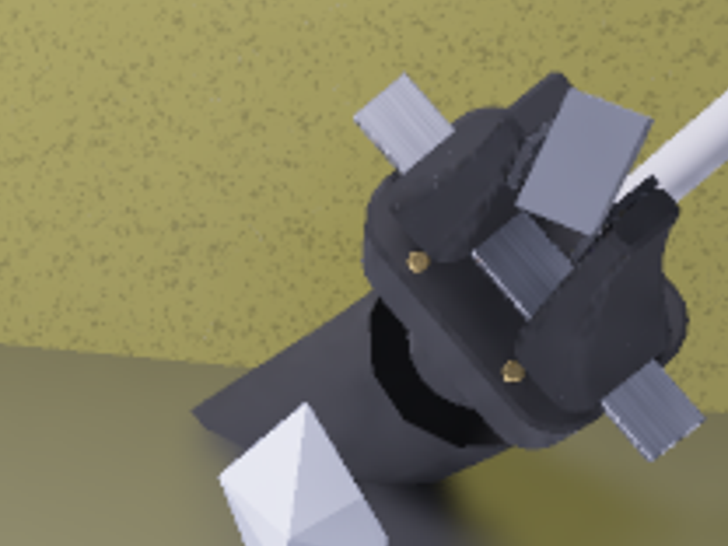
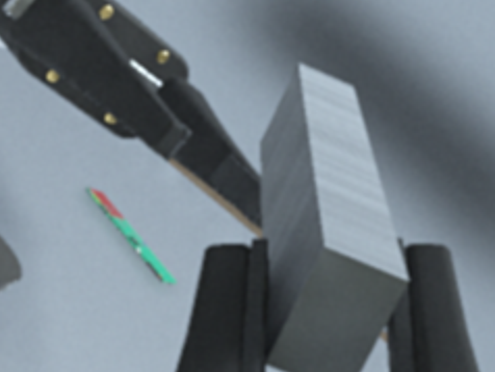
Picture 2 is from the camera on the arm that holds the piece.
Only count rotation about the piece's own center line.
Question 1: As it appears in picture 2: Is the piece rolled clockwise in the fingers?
Yes
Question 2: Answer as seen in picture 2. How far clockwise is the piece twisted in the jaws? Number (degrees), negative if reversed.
25
